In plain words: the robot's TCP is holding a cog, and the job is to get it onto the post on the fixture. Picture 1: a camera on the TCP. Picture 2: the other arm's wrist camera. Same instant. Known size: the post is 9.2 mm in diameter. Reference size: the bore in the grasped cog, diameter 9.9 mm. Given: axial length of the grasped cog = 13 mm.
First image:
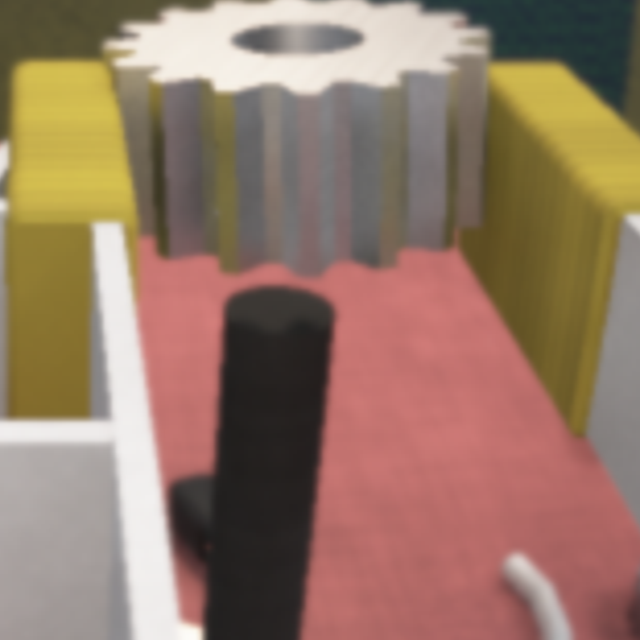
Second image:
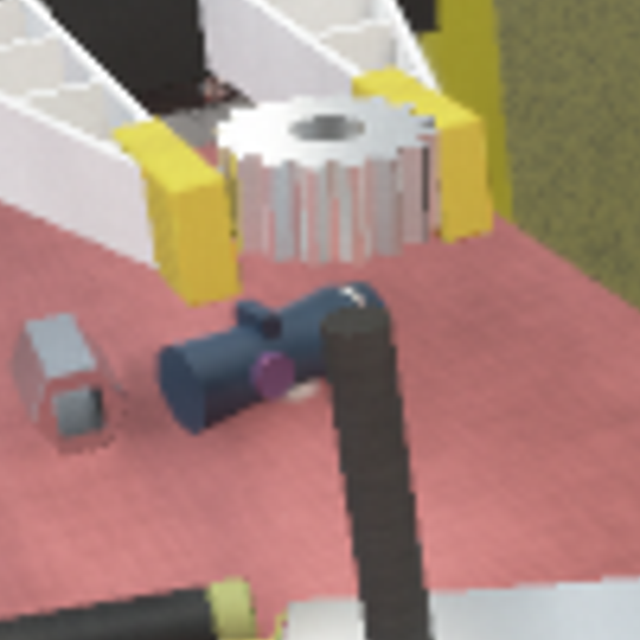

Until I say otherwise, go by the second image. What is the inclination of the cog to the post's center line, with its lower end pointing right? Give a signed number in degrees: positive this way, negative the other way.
-4
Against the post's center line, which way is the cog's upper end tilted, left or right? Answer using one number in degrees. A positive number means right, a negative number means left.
4
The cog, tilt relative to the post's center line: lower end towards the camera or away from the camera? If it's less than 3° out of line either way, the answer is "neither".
neither
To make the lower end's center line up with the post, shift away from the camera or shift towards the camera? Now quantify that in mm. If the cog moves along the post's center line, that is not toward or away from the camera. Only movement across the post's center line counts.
4.9 mm towards
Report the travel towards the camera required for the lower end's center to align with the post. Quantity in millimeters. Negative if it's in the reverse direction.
4.9
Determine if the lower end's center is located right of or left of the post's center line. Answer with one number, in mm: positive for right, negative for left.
-1.6
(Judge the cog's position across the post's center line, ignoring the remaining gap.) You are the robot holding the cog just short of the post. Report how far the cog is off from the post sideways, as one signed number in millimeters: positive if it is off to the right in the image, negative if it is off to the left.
-1.6 mm
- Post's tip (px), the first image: (279,309)
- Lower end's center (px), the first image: (299,204)
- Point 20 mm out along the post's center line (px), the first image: (295,73)
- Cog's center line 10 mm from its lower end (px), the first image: (297,74)
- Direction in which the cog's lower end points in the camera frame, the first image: [0.07, 0.96, 0.26]
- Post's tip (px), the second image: (355,319)
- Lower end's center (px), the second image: (330,223)
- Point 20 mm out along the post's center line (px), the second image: (337,171)
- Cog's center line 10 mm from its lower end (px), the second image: (327,149)
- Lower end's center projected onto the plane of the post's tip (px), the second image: (340,305)
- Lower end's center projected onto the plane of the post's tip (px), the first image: (289,339)
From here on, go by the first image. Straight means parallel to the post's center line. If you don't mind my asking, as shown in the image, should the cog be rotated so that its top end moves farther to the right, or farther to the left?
Its top end should move 4° farther to the right.
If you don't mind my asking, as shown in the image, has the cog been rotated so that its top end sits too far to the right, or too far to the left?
Its top end sits 4° too far to the left.
